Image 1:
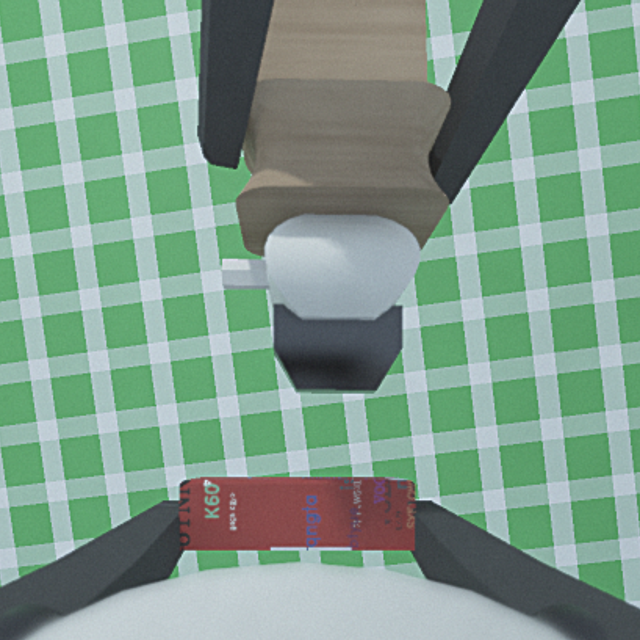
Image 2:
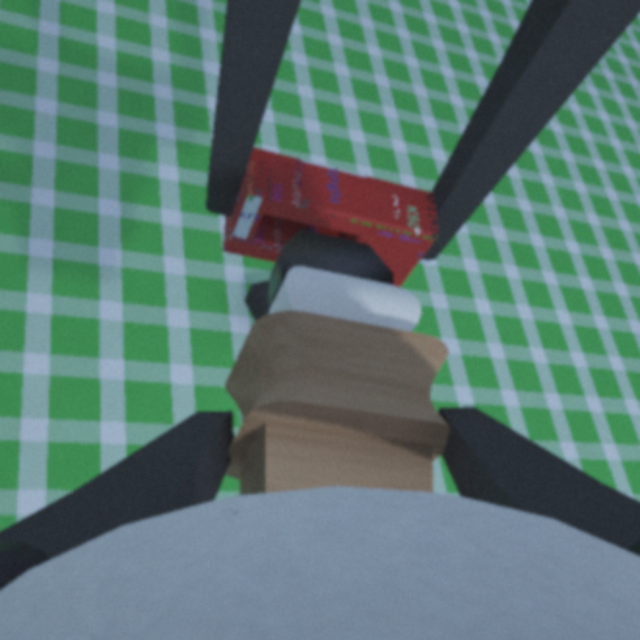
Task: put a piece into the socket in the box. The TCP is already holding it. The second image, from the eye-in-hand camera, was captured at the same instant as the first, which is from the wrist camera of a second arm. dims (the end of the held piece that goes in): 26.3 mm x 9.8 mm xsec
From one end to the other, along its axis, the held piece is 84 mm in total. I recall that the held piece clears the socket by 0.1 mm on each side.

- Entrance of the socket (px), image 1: (325,478)
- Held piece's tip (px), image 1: (335,391)
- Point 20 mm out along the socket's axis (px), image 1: (325,397)
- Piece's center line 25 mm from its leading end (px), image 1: (336,272)
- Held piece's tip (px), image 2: (330,244)
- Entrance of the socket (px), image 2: (306,238)
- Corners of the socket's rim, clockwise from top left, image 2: (263,215), (359,237), (345,260), (253,240)
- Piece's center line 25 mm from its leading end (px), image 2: (332,335)
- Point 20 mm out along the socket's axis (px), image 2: (306,299)
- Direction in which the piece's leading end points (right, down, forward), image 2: [-0.01, -0.88, 0.48]
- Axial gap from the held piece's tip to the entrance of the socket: 18.9 mm
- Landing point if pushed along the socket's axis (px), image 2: (329,184)
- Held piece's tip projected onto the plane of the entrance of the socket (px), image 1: (335,481)
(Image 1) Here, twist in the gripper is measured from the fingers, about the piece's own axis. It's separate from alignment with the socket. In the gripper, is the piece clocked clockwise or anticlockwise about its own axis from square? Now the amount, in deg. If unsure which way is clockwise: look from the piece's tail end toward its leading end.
20 degrees clockwise
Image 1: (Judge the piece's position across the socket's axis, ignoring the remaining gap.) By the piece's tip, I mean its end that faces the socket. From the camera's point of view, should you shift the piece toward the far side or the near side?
The far side
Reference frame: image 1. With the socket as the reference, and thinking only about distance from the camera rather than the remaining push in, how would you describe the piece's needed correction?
Further from the camera
